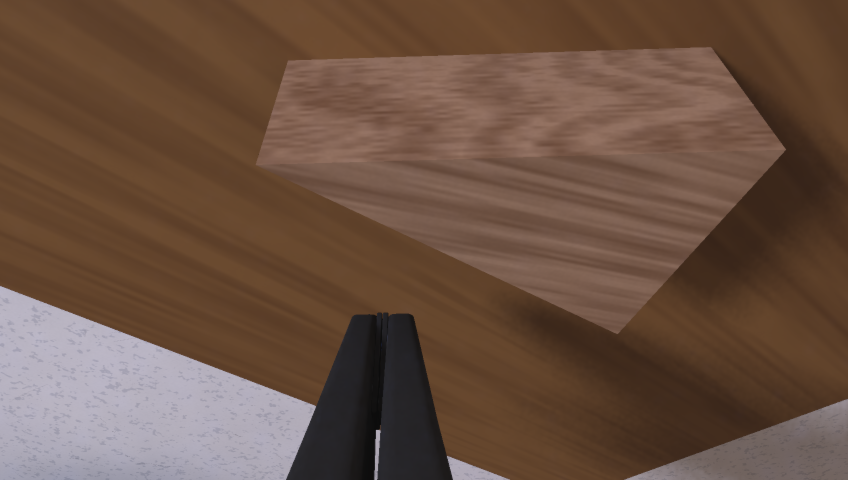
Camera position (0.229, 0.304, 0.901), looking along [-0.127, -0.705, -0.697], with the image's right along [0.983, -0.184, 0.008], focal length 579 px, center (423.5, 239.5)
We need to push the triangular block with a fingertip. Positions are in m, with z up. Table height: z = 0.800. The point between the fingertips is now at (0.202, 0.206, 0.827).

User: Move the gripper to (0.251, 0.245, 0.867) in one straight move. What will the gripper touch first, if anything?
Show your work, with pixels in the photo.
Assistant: Path of the gripper's tip: (383, 322) to (728, 358)
Height above the table: 0.027 m to 0.067 m
Nothing is in the way.
Answer: Nothing
